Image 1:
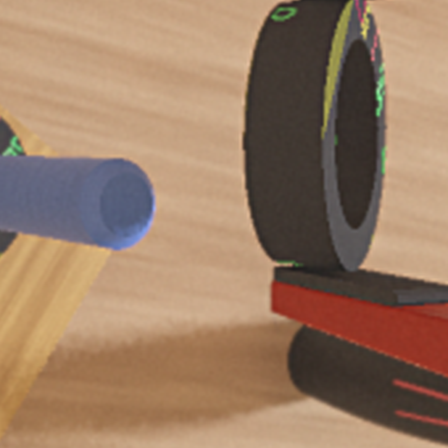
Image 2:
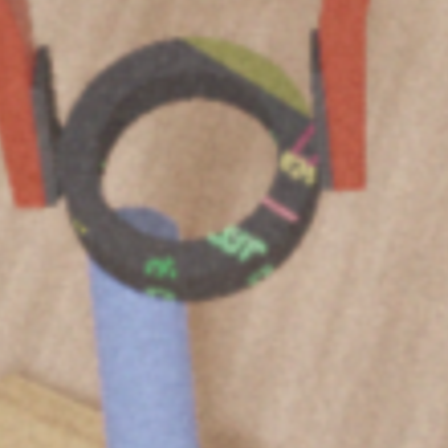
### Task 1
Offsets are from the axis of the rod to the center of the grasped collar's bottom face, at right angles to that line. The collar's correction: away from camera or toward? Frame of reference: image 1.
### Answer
Toward the camera.
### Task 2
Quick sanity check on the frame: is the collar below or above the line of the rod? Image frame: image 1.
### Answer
Above
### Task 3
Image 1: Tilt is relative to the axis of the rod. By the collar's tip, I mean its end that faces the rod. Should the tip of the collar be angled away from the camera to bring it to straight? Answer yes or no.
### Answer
yes
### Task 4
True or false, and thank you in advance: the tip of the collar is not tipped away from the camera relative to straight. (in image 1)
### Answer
True
